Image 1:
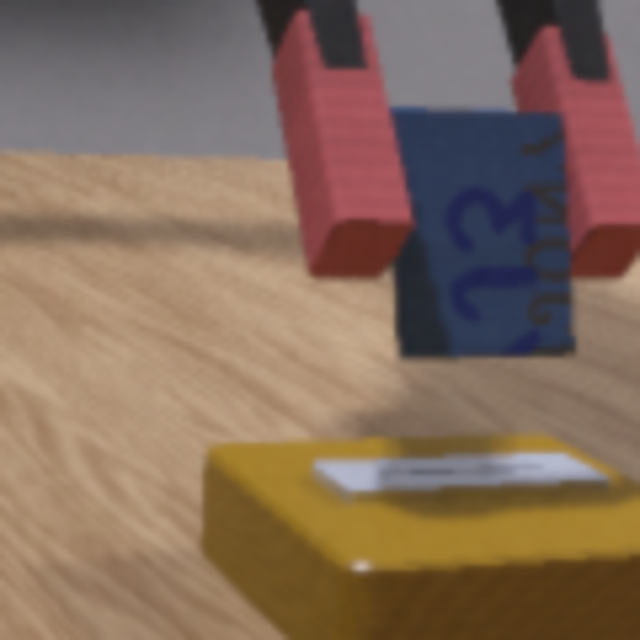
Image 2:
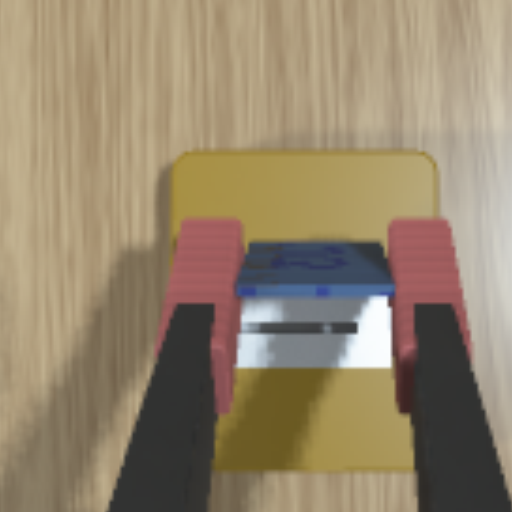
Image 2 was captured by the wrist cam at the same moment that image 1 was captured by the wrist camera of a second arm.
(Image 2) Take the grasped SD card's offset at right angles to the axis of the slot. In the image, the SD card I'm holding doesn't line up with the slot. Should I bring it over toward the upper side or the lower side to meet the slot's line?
lower
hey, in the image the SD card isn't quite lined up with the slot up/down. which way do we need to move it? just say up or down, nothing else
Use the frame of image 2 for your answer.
down
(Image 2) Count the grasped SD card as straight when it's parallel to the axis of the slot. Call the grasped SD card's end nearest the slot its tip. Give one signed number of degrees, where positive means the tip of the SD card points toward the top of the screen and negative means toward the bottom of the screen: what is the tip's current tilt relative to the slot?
14
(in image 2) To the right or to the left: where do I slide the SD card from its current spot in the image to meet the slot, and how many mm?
To the left, 4 mm
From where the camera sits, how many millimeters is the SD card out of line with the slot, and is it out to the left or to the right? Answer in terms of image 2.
4 mm, to the right
